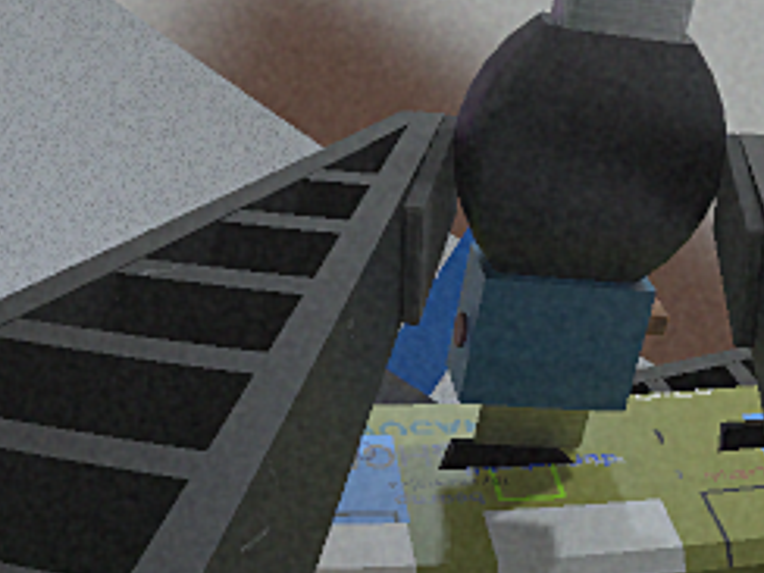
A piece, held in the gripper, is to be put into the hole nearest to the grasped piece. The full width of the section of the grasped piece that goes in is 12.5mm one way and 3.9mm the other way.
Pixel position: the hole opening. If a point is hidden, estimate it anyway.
(502, 451)
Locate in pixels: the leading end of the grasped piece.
(523, 437)
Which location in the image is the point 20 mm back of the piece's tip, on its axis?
(559, 282)
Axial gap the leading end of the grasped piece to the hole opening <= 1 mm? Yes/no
Yes
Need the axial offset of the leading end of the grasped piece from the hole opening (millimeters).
0.9
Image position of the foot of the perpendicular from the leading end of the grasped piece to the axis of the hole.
(502, 445)
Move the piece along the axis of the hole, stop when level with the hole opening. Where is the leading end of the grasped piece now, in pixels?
(522, 443)
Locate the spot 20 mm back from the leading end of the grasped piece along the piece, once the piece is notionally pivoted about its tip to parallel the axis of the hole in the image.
(537, 284)
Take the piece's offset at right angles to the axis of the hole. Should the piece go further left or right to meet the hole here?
left
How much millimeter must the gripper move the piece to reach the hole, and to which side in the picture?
2.2 mm to the left
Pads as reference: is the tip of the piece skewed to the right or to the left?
Left
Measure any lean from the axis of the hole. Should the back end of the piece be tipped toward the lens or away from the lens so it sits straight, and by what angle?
Toward the lens, 3°
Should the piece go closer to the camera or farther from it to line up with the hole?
Closer
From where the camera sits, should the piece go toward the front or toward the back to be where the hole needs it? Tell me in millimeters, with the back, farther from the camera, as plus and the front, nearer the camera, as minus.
-2.0 mm
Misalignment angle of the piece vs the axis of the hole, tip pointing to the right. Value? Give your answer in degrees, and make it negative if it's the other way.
-7
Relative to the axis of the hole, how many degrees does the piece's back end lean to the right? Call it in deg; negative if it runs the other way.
7
